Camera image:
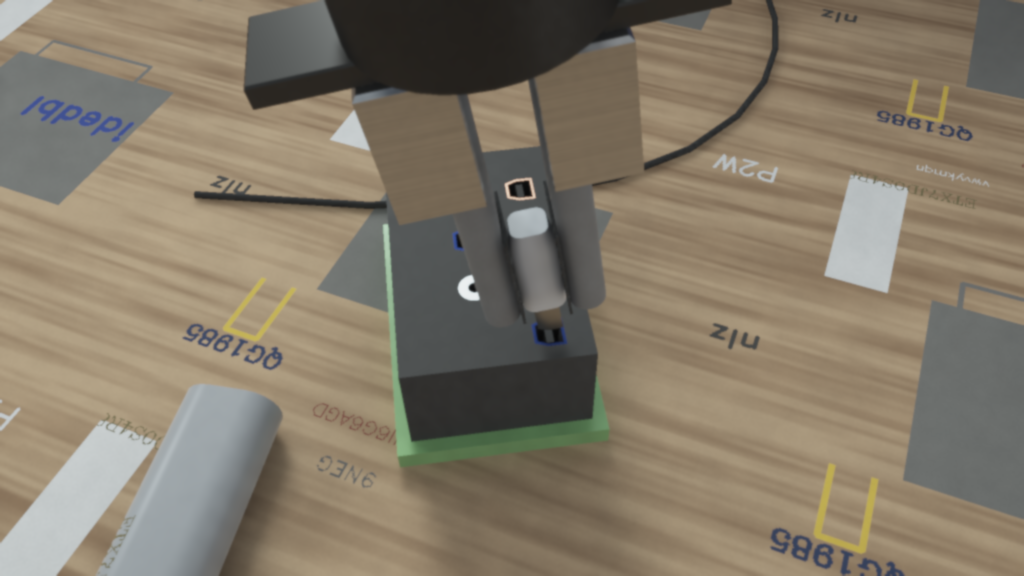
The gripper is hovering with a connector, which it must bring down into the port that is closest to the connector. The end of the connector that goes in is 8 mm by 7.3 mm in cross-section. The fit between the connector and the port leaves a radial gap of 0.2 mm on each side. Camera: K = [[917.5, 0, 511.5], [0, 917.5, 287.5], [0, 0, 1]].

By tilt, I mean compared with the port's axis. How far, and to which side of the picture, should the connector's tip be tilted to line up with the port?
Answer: 8° to the left
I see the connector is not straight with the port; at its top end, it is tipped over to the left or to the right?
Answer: It is tipped to the left.
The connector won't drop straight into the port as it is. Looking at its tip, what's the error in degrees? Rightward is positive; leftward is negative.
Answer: +8°
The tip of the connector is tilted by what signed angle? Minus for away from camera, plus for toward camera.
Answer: -3°
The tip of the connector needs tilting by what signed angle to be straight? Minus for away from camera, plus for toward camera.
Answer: +3°
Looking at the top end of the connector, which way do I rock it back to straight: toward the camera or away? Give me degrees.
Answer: Away from the camera, 3°
